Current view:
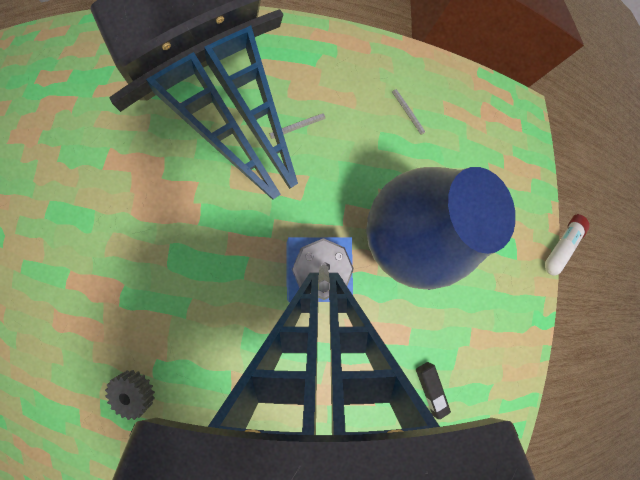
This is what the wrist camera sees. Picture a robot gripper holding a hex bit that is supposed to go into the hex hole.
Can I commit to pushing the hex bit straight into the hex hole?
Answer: Not yet. Tilt the hex bit's back end 9.0° right and 10.8° up in the image, pivoting on its tip. Move the hex bit 2.5 mm right and 1.6 mm up in the image. Then push it straight in.
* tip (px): x=323, y=269
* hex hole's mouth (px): x=325, y=267
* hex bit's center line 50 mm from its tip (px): x=323, y=285
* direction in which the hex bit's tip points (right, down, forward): [0.00, -0.06, 1.00]
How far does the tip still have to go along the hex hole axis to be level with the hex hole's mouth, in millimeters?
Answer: Hard to tell when looking along the axis: about 1 to 22 mm. A look from the side would help.
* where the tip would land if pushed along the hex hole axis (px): x=321, y=269
